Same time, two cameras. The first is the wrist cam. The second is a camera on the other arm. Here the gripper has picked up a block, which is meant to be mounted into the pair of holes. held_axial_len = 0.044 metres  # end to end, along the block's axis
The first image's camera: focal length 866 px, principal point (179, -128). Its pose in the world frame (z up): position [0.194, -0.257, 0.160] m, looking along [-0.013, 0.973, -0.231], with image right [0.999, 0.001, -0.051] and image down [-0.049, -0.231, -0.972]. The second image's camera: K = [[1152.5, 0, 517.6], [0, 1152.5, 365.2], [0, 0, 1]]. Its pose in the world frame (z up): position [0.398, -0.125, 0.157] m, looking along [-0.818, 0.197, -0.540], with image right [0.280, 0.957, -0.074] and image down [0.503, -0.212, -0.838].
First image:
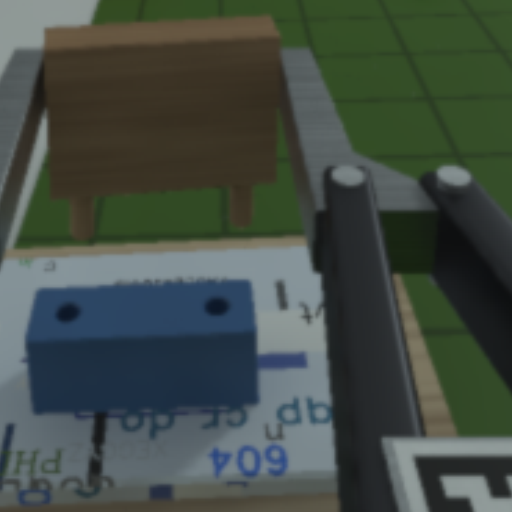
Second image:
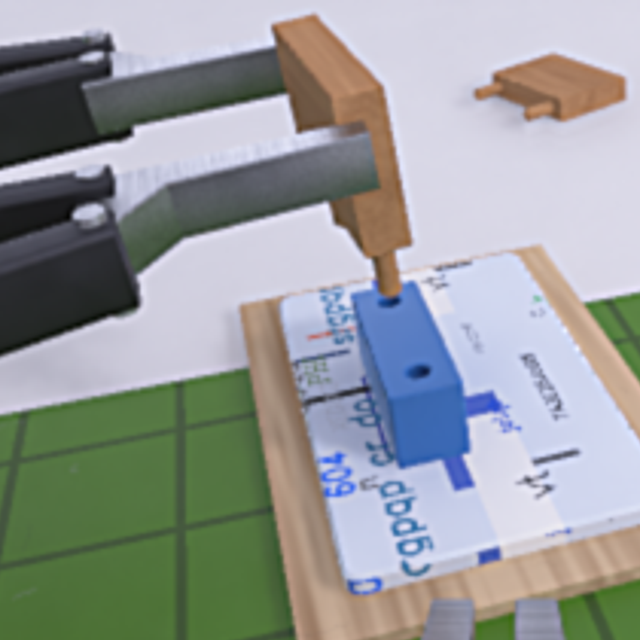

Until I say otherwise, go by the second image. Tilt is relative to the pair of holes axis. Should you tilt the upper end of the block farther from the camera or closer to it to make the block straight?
farther

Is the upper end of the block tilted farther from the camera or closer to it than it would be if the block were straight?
closer

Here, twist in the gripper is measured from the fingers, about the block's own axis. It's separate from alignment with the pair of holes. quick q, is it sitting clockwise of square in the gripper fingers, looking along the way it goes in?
no

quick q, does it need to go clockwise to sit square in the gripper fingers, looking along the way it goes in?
yes

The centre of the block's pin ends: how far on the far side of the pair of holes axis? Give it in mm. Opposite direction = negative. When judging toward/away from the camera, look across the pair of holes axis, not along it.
-7

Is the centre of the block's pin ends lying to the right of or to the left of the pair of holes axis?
Left

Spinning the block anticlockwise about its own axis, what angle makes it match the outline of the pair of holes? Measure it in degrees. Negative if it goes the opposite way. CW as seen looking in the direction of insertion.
-6.9

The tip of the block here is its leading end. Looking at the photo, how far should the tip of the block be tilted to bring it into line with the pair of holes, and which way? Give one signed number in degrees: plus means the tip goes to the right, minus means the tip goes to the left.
-2.4°

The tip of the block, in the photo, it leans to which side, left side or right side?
right
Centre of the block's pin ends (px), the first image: (162, 228)
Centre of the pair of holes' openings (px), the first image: (141, 308)
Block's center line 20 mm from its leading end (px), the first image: (162, 141)
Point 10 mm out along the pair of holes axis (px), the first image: (139, 268)
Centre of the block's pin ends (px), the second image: (366, 256)
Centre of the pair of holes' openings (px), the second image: (402, 334)
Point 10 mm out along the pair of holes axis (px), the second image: (396, 294)
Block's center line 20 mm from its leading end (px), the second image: (347, 168)
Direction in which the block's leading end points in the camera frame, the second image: [0.11, 0.80, 0.59]
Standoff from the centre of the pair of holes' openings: 23 mm
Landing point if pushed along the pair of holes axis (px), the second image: (382, 352)
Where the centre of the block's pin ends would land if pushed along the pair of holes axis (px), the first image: (169, 327)

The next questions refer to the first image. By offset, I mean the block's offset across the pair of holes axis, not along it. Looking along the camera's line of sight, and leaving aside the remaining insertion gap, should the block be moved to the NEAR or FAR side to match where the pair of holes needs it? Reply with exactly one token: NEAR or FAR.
FAR

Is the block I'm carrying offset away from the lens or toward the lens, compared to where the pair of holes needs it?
It's offset toward the lens.
